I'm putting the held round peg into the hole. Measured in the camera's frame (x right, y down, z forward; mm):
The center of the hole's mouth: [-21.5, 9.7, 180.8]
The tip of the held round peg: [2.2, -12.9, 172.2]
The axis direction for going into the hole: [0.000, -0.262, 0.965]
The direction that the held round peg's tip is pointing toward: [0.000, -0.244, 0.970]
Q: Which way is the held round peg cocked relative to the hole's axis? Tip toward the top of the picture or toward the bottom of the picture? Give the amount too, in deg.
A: down, 1°

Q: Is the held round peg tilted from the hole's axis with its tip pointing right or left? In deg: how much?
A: 0°

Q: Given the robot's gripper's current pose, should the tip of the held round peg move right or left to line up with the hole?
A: left

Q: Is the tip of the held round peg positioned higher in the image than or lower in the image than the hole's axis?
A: higher
